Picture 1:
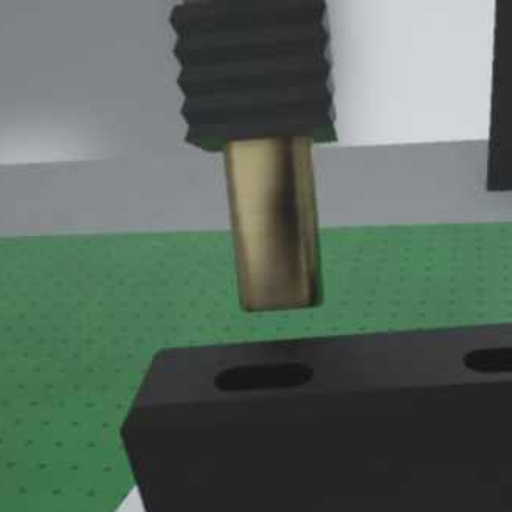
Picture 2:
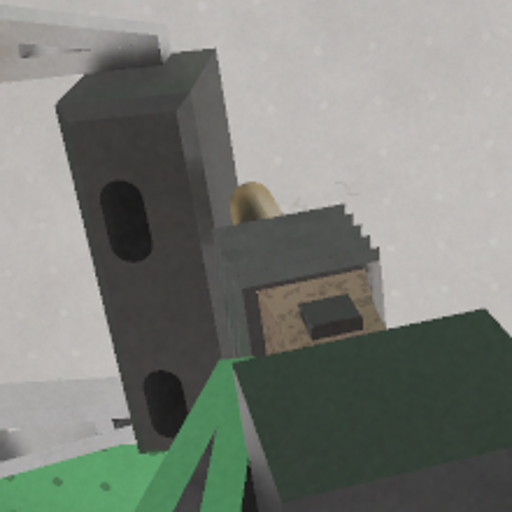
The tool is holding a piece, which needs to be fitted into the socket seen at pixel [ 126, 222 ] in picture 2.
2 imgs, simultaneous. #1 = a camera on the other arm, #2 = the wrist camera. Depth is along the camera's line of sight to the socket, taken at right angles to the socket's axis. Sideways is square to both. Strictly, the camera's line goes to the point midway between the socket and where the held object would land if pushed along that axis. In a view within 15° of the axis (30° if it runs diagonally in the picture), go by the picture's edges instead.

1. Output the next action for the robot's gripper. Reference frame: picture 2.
Tilt the piece's tail end 14.9° left and 8.7° farther from the camera, pivoting on its tip. Move the piece 16 mm left and 8 mm farther from the camera. Then slide it straight in.

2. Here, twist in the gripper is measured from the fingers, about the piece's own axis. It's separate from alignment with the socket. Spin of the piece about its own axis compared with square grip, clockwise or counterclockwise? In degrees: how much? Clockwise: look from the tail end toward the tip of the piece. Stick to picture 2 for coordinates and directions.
0.0°
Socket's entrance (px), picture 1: [263, 376]
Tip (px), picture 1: [282, 307]
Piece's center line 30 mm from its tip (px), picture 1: [260, 69]
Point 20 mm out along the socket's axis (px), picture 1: [236, 207]
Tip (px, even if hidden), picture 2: [253, 222]
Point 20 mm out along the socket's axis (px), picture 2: [88, 289]
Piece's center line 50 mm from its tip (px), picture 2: [357, 420]
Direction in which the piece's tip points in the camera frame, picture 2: [-0.25, -0.43, 0.87]
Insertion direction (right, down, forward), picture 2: [0.05, -0.47, 0.88]
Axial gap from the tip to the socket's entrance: 1 mm
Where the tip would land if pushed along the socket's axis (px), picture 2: [254, 219]
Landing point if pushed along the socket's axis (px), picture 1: [283, 314]
